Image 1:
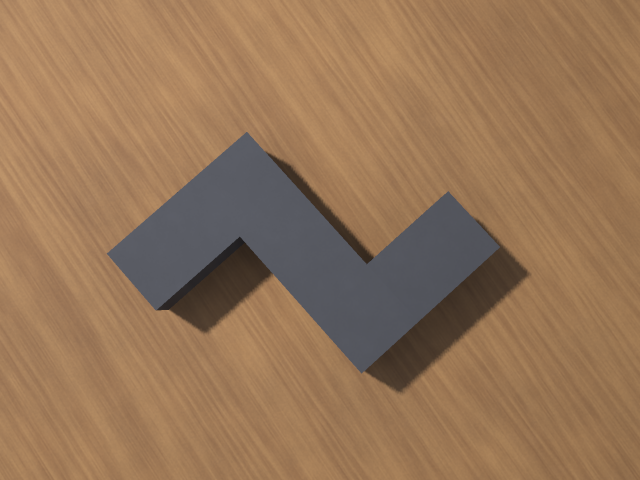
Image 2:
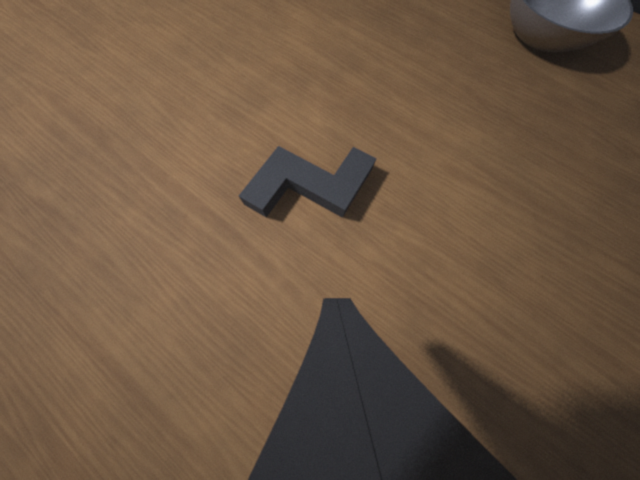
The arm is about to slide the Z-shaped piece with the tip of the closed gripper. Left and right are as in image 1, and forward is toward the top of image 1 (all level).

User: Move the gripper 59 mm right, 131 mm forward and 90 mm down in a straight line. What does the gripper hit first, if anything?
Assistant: The Z-shaped piece
